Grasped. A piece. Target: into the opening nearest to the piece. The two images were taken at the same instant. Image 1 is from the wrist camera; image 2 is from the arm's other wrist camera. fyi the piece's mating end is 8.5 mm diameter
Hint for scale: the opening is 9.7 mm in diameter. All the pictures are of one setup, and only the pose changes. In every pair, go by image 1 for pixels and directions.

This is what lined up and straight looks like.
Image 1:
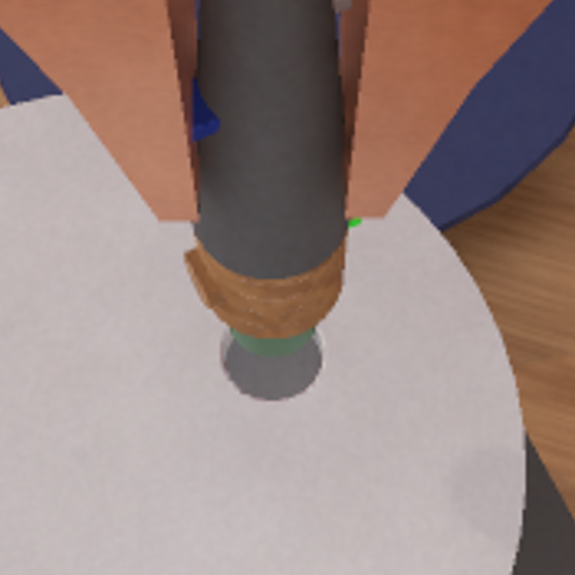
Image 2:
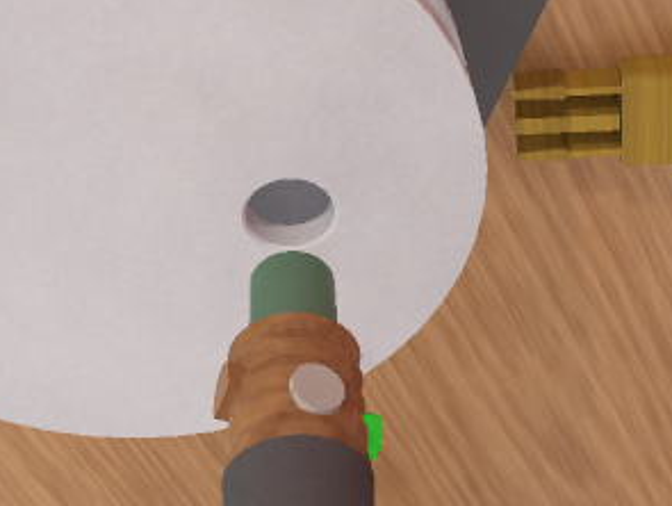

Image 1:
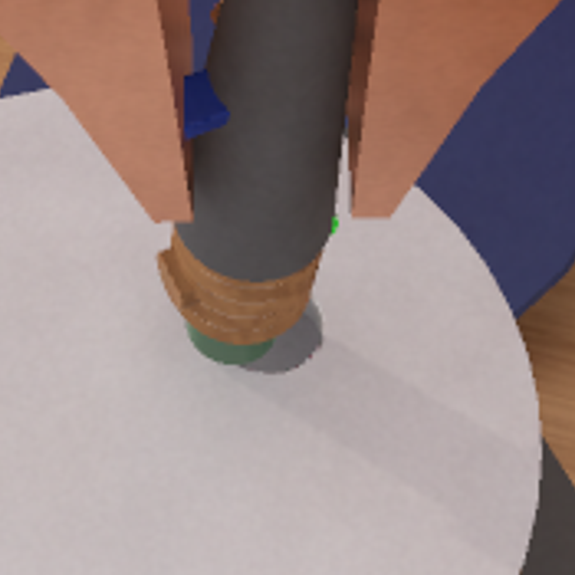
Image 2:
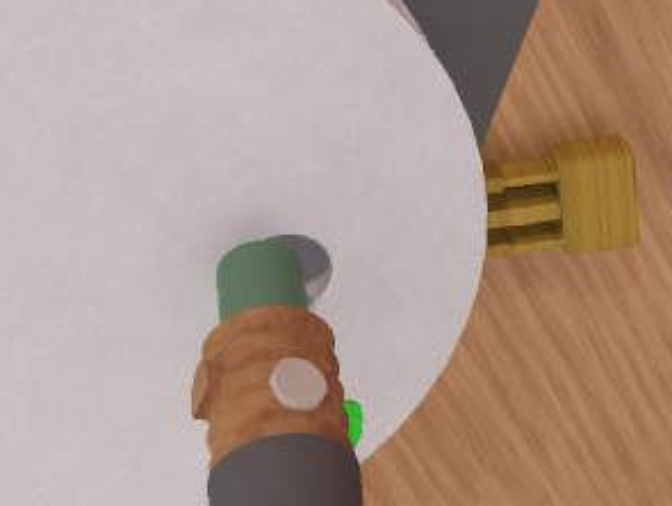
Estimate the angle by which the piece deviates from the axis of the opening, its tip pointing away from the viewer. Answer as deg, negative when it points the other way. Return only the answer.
+9.6
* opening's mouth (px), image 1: (270, 325)

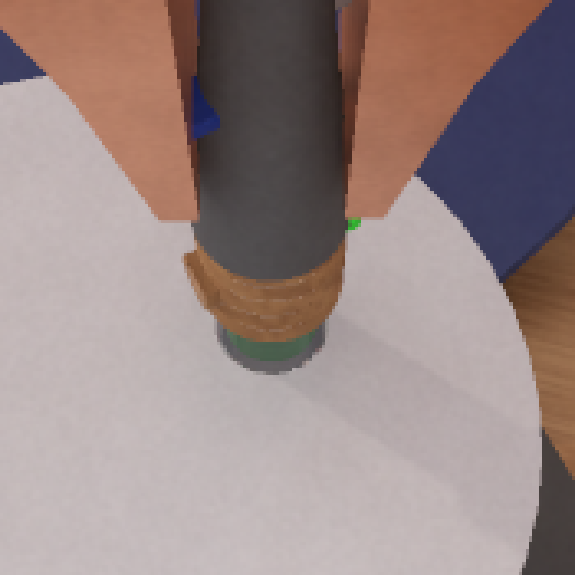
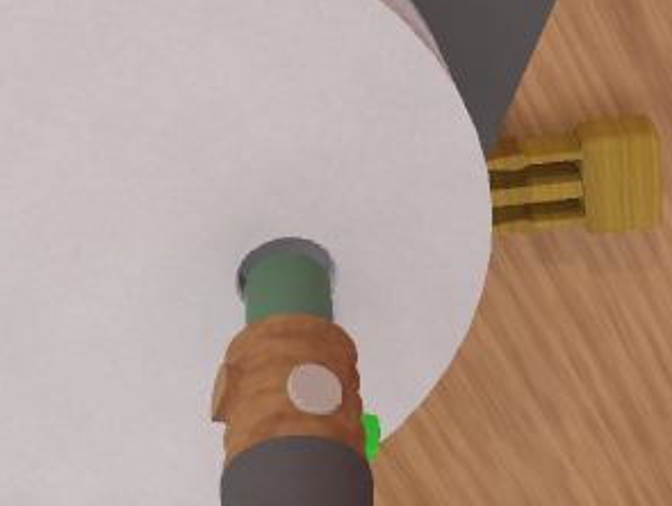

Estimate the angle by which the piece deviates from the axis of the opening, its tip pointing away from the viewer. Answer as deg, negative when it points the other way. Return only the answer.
+6.4
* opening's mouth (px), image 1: (271, 323)
